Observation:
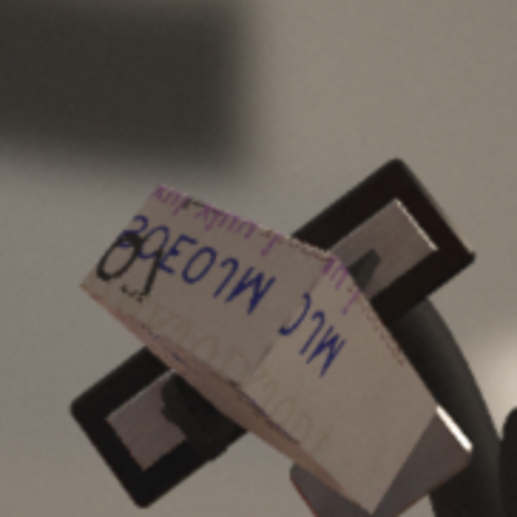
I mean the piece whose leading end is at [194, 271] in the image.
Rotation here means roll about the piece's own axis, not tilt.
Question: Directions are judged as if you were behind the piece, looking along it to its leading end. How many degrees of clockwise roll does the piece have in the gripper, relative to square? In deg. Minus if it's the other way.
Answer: 22

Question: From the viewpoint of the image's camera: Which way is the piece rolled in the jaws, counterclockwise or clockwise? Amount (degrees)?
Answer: counterclockwise, 22 degrees

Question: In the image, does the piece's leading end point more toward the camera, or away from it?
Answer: toward

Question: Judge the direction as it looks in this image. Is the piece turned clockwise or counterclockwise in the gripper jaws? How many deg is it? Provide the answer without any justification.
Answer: counterclockwise, 22 degrees

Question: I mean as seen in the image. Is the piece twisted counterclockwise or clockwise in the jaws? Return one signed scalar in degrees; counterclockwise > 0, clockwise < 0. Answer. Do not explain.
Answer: 22
